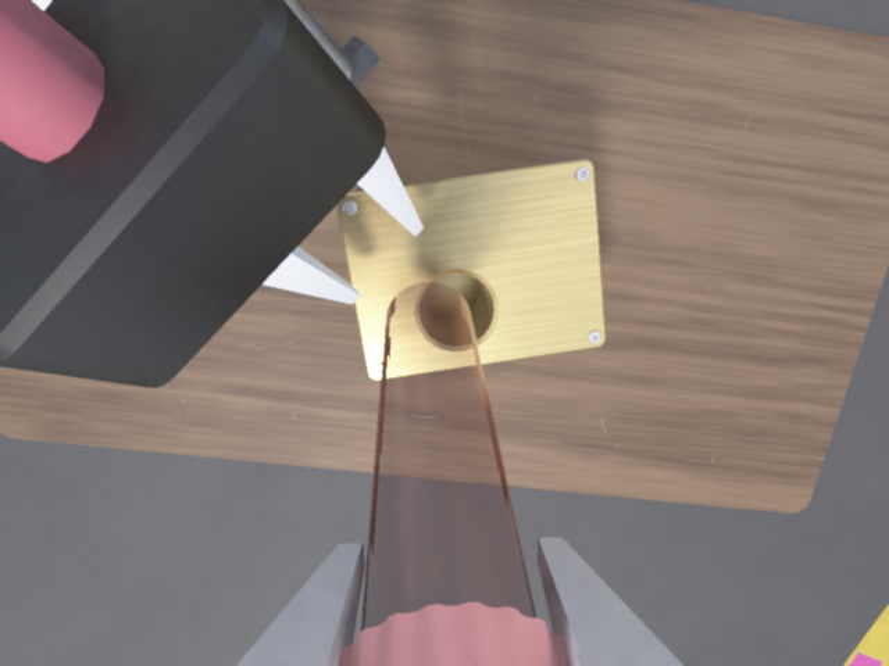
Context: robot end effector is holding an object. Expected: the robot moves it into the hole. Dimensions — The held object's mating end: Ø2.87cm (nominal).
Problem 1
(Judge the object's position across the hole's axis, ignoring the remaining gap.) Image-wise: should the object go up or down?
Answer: Down

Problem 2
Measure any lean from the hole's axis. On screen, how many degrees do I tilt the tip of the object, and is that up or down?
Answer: 16°, down

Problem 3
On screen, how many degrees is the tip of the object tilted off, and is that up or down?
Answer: 16°, up

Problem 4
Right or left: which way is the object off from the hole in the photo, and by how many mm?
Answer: Left, 12.6 mm

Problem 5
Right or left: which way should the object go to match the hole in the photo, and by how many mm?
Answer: Right, 12.6 mm

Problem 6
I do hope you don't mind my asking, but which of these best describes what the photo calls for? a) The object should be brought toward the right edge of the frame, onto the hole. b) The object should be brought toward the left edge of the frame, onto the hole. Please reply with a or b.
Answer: a
